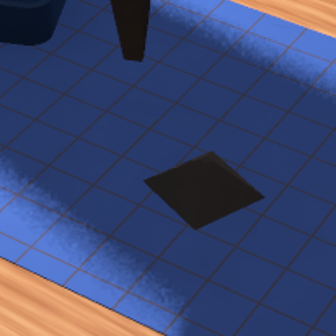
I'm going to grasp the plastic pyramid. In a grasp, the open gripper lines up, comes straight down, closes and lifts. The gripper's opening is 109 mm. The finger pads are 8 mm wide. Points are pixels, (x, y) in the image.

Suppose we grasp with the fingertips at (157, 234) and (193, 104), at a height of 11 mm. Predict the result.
It slips out of the fingers as they lift.
